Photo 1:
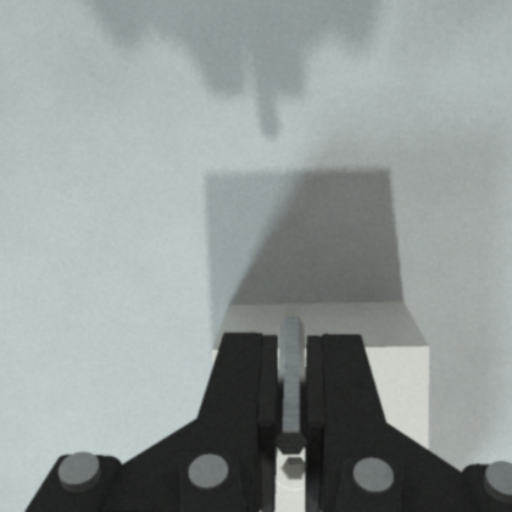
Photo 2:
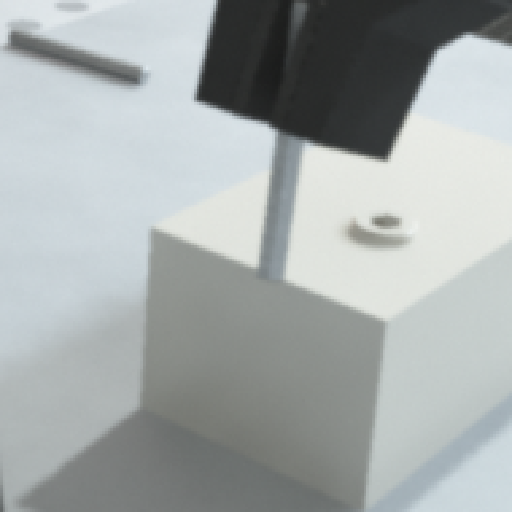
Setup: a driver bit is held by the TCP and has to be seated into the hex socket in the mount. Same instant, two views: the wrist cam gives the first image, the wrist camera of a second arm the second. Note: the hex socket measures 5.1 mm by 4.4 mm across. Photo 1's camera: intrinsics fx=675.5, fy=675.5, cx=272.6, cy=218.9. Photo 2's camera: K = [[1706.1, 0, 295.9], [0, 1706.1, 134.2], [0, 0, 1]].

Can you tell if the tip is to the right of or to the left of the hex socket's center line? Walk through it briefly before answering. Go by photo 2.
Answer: Tip at (270, 276), hex socket at (384, 221)
Gap along the axis ≈ 1.4 mm
Pushed straight in, it lands at (270, 285)
Its miss has a component of 107.4 px to the left
Scale that way ≈ 6.8 px/mm
Offset = 107.4 / 6.8 = 15.8 mm
Answer: left
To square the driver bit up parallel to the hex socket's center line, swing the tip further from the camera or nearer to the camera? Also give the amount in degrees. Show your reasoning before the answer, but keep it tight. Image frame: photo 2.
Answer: Tip at (270, 276)
30 mm back along its center line: (299, 72)
If it were straight, that would be at (288, 76)
The difference has a component of 5.8 px further from the camera
At about 2.59 px/mm, that's 5.8 / 2.59 = 2.2 mm
Its rear end leans asin(2.2 / 30) = 4° that way, so its tip points nearer to the camera
Answer: further, 4°
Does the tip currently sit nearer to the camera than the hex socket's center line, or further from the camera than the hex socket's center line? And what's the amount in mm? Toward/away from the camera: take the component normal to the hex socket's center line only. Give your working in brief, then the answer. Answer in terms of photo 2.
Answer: Photo 2: tip at (270, 276), hex socket at (384, 221)
Photo 1: tip at (292, 325), hex socket at (294, 467)
Let g be the gap along the axis, d the offset away from photo 2's camera, and s the offset to the right in photo 2
s ≈ -15.8 mm
In photo 2 it looks -9.6 mm out along the axis: 0.91 g + 0.42 d + 0.01 s = -9.6
In photo 1 it looks -0.7 mm across the axis (right is positive): 0.55 d - 0.83 s = -0.7
Solving: g = 1.2 mm, d = -25.1 mm
Answer: nearer, 25.1 mm
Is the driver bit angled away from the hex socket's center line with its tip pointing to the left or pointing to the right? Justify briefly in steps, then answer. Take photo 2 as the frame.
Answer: Tip at (270, 276)
30 mm back along its center line: (299, 72)
If it were straight, that would be at (288, 76)
The difference has a component of 9.8 px to the right
At about 7.46 px/mm, that's 9.8 / 7.46 = 1.3 mm
Its rear end leans asin(1.3 / 30) = 2° that way, so its tip points to the left
Answer: left
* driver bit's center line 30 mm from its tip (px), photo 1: (291, 405)
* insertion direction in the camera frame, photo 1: [0.04, -0.16, 0.99]
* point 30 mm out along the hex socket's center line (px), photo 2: (406, 37)
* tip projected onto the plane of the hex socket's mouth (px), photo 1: (292, 323)
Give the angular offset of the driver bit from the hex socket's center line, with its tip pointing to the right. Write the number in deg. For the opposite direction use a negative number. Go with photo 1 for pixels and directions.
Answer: 0
